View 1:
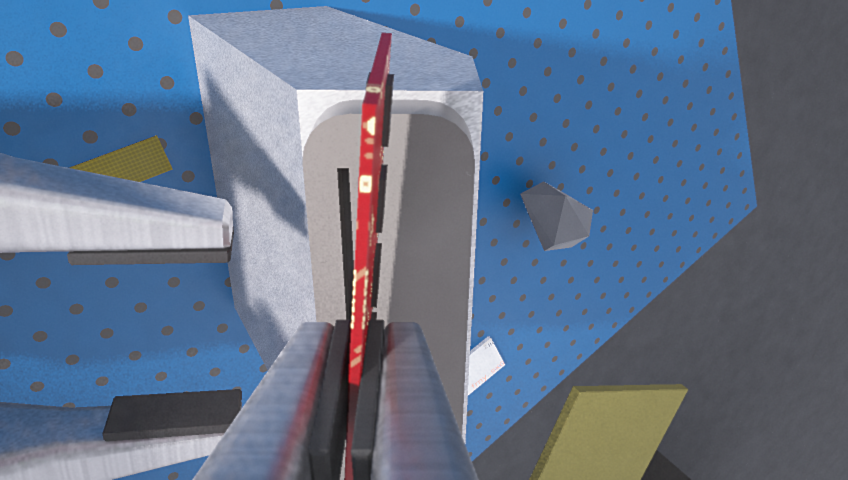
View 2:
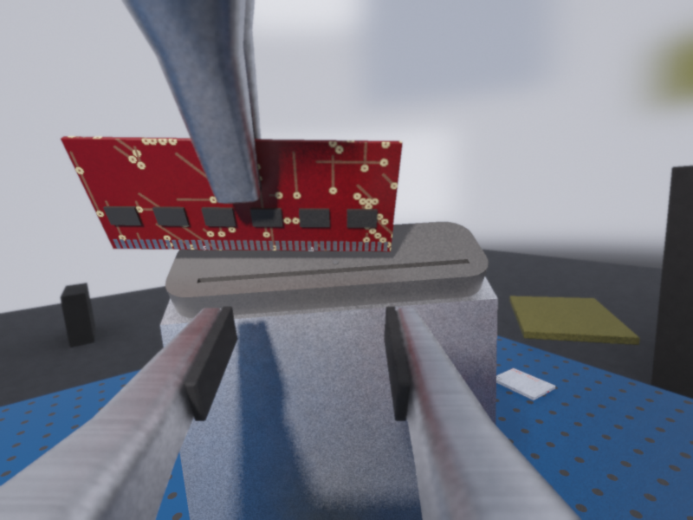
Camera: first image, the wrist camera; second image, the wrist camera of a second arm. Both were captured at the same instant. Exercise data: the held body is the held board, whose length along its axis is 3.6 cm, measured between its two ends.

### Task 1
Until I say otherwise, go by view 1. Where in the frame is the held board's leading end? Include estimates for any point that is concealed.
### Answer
[371, 272]
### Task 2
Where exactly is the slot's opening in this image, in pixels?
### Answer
[353, 358]
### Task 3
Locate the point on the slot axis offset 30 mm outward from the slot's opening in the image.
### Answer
[336, 467]
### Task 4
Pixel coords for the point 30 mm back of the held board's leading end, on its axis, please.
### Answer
[356, 382]
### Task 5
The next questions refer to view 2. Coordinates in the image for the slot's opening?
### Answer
[336, 270]
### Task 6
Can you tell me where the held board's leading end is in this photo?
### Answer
[253, 249]
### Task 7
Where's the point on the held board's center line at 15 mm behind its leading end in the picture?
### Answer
[245, 208]
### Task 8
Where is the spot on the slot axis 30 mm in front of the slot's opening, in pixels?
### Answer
[332, 187]
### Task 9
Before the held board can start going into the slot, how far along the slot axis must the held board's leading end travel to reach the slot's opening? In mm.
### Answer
7.0 mm
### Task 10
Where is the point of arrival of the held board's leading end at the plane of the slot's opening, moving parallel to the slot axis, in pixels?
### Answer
[256, 266]
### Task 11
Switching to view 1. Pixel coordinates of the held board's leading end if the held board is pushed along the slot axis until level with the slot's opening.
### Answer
[374, 254]
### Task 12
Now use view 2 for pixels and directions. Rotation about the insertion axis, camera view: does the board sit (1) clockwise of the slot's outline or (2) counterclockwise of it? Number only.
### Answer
1
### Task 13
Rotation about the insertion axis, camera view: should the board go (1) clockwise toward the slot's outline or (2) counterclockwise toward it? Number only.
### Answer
2
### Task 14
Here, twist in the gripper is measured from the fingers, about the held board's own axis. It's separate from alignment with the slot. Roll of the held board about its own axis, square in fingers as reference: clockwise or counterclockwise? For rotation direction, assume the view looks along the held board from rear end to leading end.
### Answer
clockwise
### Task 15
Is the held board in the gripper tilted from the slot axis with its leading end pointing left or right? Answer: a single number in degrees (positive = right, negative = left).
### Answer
-2
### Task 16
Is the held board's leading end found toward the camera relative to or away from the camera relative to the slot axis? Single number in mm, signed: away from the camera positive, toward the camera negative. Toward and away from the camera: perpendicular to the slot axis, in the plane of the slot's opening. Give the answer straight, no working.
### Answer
7.6
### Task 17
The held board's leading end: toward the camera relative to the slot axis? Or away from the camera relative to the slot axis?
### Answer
away
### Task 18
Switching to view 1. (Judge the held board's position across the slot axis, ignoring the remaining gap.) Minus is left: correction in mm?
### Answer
-1.0 mm
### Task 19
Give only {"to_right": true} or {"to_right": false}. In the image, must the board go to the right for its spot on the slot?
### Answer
{"to_right": false}
